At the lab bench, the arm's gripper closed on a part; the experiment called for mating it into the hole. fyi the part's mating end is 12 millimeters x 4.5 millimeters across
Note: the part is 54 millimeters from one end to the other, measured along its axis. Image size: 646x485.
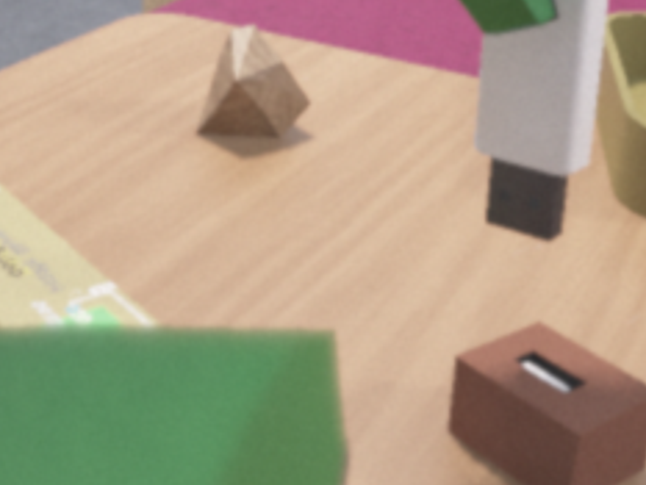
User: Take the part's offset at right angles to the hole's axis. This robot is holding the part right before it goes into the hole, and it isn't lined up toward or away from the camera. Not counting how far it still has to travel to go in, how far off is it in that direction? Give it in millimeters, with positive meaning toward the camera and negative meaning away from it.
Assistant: -6.2 mm

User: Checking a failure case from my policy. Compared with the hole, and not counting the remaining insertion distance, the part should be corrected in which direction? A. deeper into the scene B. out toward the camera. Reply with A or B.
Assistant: B

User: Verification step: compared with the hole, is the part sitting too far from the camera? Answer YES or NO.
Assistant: YES

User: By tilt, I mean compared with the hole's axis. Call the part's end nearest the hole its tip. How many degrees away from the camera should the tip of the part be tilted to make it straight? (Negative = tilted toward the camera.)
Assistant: 4°

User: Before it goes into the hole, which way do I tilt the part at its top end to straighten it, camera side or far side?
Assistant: Camera side

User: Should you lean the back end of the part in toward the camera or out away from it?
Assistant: toward

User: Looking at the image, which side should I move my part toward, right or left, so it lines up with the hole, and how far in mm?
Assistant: Right, 7.4 mm

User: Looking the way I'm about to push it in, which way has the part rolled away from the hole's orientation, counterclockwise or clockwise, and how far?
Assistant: Counterclockwise, 15°.
